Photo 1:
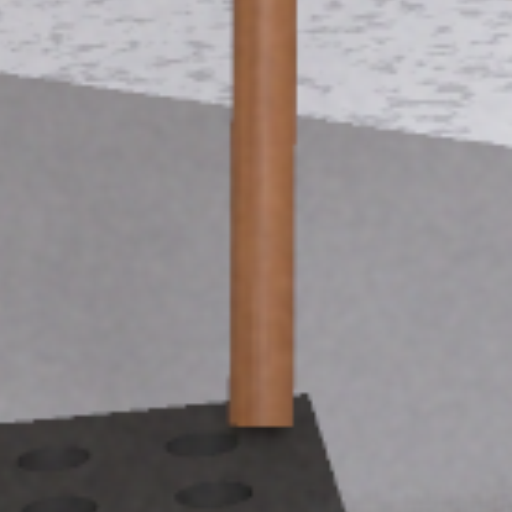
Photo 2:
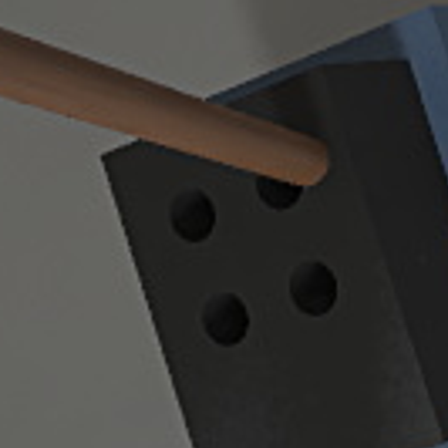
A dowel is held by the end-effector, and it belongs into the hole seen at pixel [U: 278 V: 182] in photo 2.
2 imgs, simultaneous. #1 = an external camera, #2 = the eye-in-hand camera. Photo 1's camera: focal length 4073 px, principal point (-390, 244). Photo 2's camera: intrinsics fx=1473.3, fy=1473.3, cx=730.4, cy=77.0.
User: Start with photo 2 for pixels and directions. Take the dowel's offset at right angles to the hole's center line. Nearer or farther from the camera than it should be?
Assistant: nearer

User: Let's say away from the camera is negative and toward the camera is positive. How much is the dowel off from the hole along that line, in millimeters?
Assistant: +3.8 mm

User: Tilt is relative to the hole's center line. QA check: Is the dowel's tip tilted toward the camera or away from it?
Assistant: The tip is tilted 4° away from the camera.

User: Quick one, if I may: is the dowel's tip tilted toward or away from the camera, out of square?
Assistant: Away

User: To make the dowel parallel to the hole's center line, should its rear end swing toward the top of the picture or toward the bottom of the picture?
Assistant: down

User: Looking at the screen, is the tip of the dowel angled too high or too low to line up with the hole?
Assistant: Too low
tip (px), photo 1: (261, 424)
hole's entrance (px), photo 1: (202, 444)
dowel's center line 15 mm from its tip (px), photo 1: (262, 197)
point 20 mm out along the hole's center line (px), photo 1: (176, 153)
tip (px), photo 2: (307, 162)
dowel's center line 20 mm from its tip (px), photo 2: (157, 113)
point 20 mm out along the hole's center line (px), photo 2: (118, 212)
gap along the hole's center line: 0.8 mm
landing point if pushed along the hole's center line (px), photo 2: (312, 161)
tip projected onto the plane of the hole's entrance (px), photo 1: (262, 435)

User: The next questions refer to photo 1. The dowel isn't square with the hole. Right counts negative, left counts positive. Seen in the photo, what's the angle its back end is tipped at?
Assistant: -5°

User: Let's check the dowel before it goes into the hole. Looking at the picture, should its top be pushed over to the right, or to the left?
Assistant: Left
